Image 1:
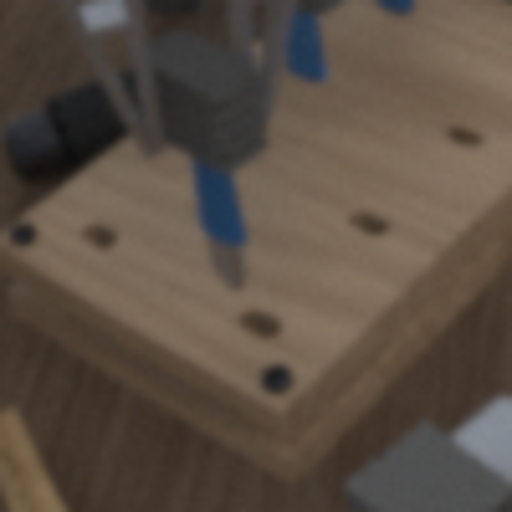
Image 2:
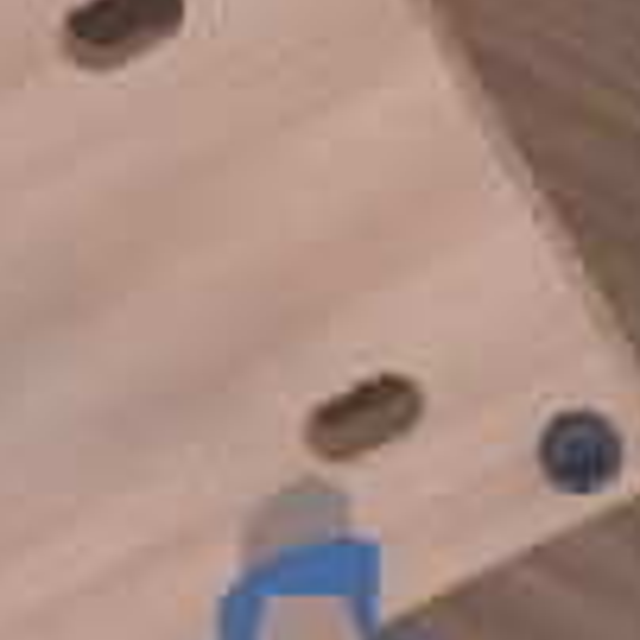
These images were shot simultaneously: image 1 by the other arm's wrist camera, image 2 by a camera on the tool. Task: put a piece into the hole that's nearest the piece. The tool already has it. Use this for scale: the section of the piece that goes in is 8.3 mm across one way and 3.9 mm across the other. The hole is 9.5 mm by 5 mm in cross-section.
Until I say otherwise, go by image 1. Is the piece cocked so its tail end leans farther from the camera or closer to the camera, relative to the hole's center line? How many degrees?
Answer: 0 deg
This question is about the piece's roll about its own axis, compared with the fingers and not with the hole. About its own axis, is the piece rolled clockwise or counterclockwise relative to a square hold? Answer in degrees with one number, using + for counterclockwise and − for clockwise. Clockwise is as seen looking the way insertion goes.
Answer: 30
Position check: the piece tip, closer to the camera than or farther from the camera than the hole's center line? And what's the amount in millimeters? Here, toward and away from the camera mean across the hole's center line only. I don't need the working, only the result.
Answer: Farther, 4.4 mm
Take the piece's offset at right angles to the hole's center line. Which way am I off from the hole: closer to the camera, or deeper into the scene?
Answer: Deeper into the scene.
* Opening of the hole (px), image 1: [259, 322]
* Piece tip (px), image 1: [233, 286]
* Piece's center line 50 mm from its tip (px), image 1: [196, 72]
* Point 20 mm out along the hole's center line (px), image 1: [245, 245]
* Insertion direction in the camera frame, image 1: [-0.04, 0.77, 0.63]
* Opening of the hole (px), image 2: [363, 420]
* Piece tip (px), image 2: [295, 491]
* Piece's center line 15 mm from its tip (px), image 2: [297, 592]
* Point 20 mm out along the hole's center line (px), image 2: [373, 545]
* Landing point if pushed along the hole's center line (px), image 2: [295, 453]
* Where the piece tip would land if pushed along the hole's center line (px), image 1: [237, 310]
